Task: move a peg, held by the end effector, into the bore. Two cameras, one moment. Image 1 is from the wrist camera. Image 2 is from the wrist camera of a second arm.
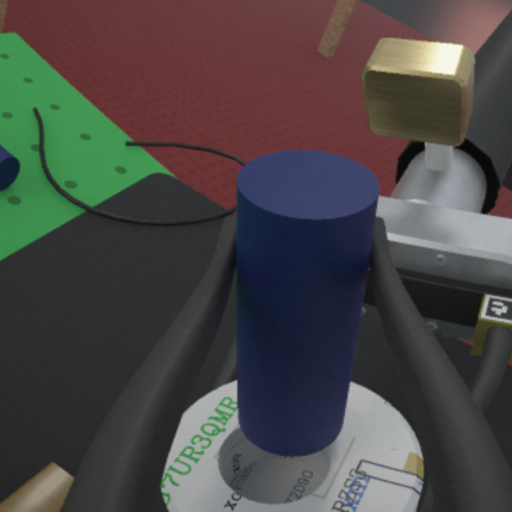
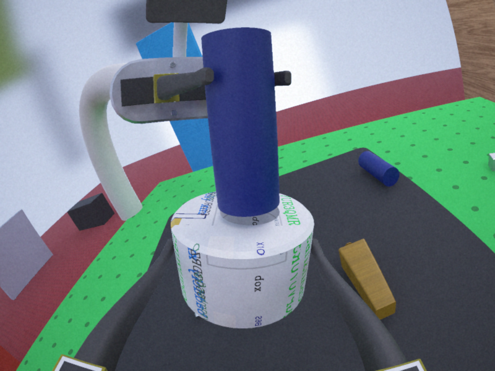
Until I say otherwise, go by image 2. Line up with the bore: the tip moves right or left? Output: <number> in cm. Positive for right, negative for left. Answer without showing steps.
0.06
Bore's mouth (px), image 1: [274, 458]
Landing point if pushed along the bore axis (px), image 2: [248, 219]
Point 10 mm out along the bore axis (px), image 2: [249, 193]
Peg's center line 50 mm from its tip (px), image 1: [300, 282]
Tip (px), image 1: [290, 415]
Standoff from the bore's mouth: 0.95 cm

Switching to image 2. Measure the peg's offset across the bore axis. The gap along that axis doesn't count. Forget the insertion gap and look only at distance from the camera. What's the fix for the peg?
Move it away from the camera.

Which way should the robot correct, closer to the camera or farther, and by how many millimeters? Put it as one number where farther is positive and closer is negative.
+10.3 mm
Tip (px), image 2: [248, 202]

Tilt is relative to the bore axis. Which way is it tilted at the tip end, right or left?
right

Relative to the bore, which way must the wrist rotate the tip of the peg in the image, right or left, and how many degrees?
Left, 4 degrees
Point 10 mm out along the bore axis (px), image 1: [272, 438]
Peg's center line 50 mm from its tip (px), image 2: [240, 96]
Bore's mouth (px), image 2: [249, 210]
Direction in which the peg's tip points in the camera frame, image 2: [0.07, 0.93, 0.35]
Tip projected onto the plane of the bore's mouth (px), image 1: [291, 434]

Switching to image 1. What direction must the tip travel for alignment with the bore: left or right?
Left

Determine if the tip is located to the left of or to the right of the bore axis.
Right
